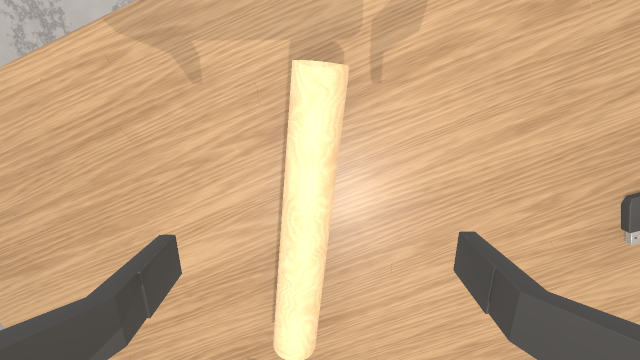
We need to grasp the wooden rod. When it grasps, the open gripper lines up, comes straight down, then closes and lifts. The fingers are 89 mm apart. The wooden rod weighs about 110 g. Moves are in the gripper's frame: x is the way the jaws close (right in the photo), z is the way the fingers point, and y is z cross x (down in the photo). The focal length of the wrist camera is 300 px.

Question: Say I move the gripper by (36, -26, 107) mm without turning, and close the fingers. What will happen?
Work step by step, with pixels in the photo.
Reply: Open fingertips: (303, 127) and (443, 126)
Their height above the table: 15 mm
Way in: a finger hits the wooden rod at (302, 142).
Answer: A finger hits the wooden rod on the way in.

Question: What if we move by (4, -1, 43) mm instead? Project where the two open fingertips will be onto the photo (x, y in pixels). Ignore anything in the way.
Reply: (229, 201) and (424, 199)

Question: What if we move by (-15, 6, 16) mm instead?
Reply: (160, 247) and (396, 244)

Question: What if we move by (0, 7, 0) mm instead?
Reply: (182, 273) and (452, 270)
